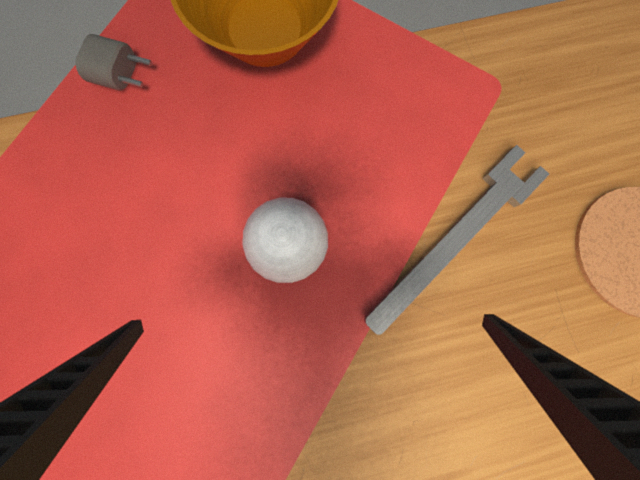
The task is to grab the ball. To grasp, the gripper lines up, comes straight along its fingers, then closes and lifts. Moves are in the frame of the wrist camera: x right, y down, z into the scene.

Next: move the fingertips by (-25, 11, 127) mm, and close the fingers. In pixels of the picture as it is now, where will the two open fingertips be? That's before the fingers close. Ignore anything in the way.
(209, 291) and (353, 289)

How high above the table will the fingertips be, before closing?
15 mm

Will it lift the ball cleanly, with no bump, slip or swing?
No

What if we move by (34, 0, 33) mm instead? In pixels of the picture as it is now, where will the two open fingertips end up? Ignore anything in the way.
(275, 303) and (525, 299)

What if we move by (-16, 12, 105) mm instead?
(211, 298) and (371, 296)

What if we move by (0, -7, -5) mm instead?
(132, 304) and (491, 298)

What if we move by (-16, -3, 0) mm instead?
(86, 313) and (428, 308)

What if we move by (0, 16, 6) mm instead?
(155, 372) and (473, 365)

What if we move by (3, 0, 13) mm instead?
(173, 314) and (470, 309)

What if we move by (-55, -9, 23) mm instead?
(25, 282) and (299, 278)

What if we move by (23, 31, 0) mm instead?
(222, 434) and (561, 426)
